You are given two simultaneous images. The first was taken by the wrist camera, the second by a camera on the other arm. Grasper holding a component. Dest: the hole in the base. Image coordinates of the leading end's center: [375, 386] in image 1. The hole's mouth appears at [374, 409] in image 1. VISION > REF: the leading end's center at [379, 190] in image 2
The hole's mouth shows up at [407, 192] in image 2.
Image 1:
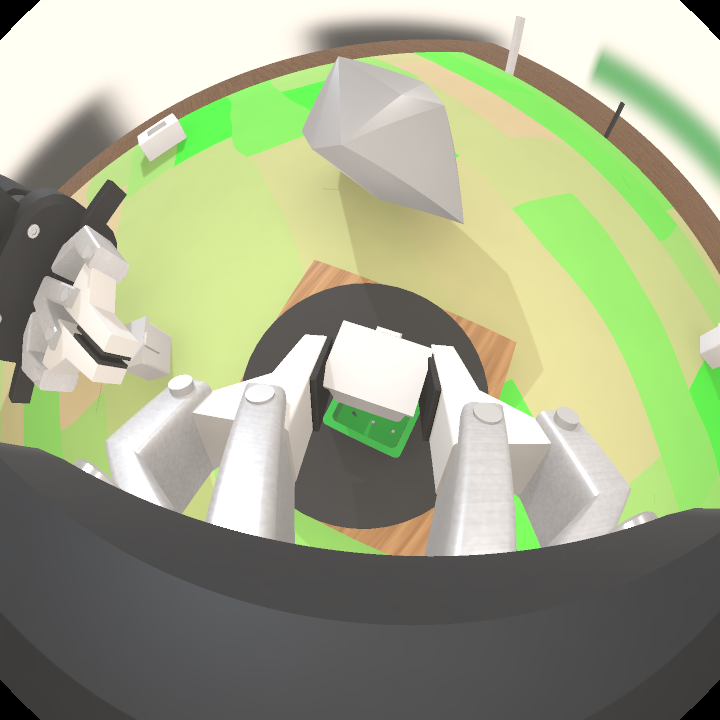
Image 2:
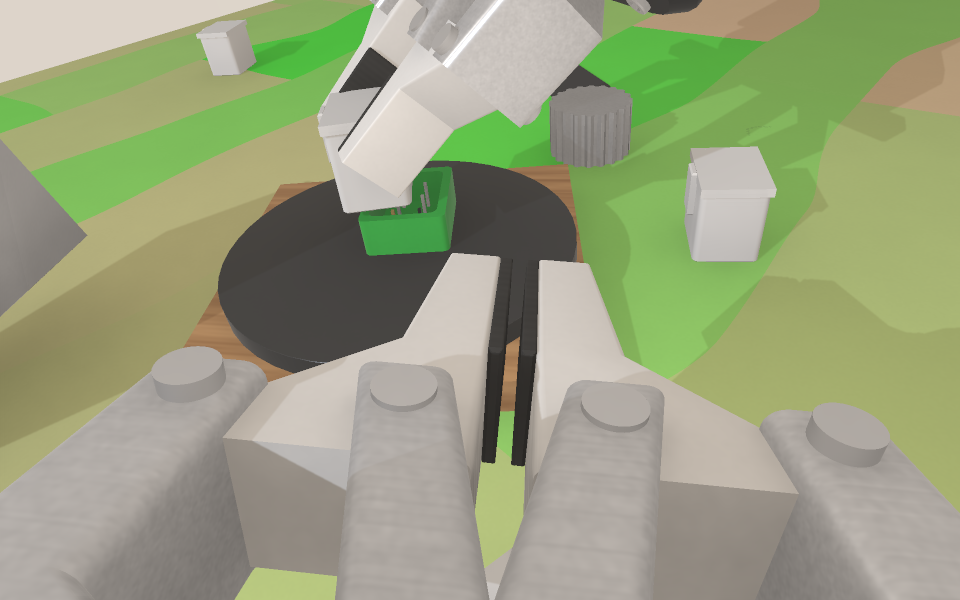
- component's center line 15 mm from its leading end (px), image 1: [376, 371]
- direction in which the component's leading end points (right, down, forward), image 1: [0.03, 0.30, 0.95]
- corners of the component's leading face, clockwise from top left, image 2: [351, 176], [412, 168], [412, 205], [343, 214]
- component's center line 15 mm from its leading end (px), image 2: [365, 124]
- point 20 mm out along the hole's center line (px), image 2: [391, 106]
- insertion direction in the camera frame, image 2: [0.10, 0.78, 0.62]
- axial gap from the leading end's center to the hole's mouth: 2.2 mm
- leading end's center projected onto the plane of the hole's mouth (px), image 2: [381, 199]
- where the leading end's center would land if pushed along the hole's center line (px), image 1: [375, 388]
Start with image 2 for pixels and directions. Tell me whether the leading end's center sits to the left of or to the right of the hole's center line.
left
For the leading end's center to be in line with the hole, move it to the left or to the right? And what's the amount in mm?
right, 5.9 mm
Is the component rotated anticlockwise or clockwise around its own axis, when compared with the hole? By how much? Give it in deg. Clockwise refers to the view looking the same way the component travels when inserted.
anticlockwise, 7 degrees
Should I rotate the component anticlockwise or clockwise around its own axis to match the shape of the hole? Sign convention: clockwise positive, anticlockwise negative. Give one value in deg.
7
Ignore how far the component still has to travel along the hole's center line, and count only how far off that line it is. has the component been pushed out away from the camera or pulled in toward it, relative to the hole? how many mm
pulled in toward the camera, 0.9 mm
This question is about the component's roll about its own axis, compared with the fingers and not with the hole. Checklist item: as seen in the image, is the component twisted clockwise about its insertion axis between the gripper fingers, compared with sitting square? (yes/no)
Yes
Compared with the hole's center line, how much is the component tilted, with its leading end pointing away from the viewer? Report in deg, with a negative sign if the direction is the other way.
-2
